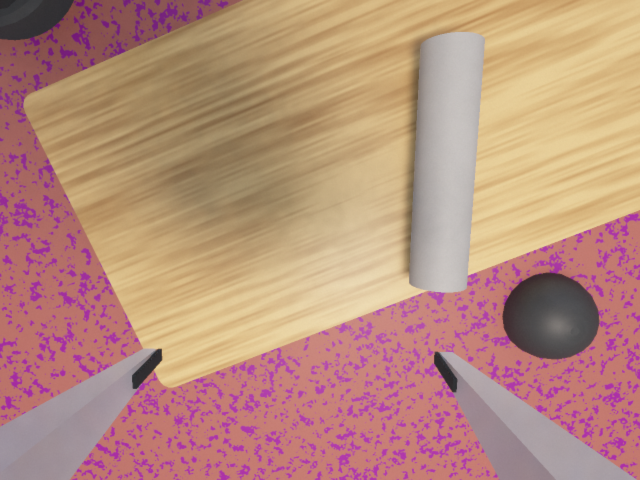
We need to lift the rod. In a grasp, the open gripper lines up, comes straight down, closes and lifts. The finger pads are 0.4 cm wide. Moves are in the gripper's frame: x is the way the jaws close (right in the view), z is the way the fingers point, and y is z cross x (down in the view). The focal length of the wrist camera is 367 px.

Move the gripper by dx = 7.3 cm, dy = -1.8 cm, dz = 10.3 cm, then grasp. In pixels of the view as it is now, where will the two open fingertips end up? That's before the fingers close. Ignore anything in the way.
(351, 251) and (502, 253)

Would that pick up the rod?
Yes
